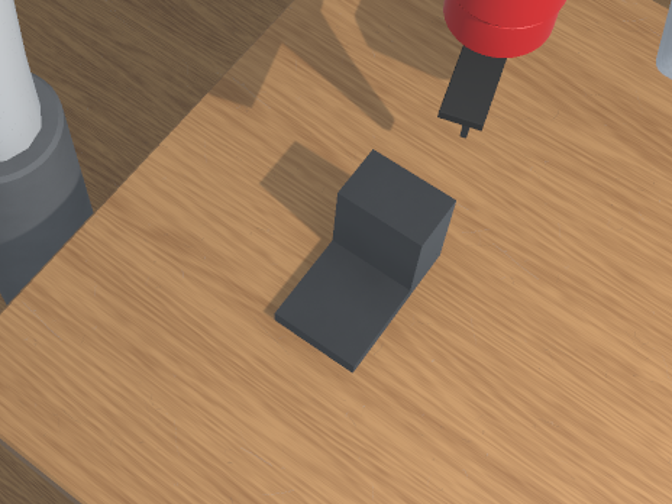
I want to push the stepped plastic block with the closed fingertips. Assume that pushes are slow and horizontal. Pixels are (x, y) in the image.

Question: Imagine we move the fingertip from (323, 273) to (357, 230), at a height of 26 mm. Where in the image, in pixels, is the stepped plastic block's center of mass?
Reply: (380, 242)

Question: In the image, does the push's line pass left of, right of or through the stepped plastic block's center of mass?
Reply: Left of it

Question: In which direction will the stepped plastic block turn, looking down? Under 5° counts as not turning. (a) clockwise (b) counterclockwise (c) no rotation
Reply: a
